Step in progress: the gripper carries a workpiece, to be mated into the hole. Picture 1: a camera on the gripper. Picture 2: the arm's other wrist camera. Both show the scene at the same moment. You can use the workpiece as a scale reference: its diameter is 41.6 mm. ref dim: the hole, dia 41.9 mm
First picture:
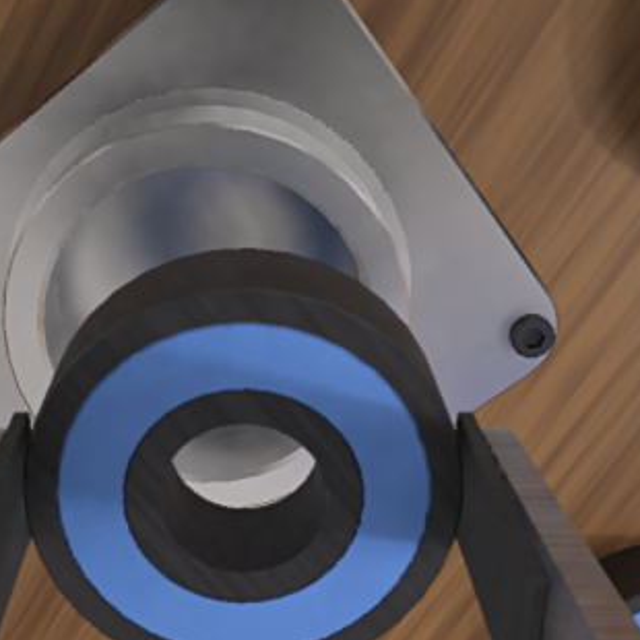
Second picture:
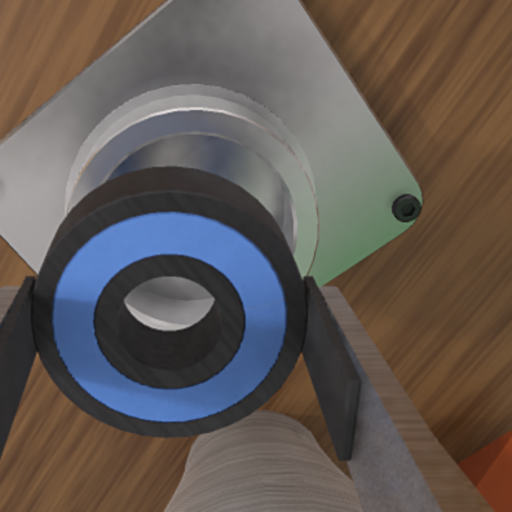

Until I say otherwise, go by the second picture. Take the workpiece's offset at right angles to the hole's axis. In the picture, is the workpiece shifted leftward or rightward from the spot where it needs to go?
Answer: It's shifted leftward.
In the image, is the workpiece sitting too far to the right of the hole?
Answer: No
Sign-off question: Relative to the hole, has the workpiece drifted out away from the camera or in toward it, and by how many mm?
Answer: In toward the camera, 2.1 mm
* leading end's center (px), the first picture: (243, 441)
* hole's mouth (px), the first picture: (206, 331)
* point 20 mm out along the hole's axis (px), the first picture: (201, 389)
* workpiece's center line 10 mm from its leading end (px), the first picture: (243, 485)
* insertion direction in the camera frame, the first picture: [0.00, -0.41, 0.91]
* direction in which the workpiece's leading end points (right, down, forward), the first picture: [0.00, -0.42, 0.91]
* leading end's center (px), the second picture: (169, 288)
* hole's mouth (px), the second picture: (192, 236)
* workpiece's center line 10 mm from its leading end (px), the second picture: (169, 315)
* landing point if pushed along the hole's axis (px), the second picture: (169, 227)
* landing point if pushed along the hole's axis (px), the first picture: (243, 345)
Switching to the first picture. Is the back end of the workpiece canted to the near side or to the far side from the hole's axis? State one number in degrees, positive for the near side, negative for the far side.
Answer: -0.4
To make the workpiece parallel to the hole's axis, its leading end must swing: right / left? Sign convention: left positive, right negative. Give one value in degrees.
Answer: 0.2
